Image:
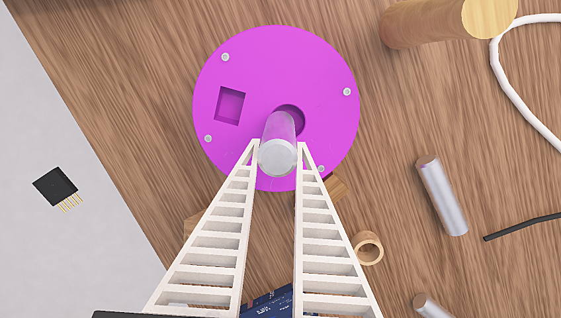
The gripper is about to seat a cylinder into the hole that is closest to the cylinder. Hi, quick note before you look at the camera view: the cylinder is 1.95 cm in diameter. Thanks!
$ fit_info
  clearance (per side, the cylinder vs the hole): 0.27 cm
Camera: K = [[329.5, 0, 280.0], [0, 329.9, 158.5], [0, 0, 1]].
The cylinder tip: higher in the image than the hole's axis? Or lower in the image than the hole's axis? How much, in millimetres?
1 mm lower

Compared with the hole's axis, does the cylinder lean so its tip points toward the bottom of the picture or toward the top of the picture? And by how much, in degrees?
0.1° down
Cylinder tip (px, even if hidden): (280, 124)
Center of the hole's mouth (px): (287, 122)
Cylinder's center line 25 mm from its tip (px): (279, 133)
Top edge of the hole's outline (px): (287, 104)
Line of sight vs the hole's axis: 12.4°
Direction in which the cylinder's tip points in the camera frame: [0.02, -0.32, 0.95]

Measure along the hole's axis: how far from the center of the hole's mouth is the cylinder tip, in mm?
Hard to tell from nearly end-on: roughly 0 to 20 mm. A side view would help.
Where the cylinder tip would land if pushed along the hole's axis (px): (280, 123)
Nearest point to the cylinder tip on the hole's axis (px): (287, 123)
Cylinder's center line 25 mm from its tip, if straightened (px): (279, 133)
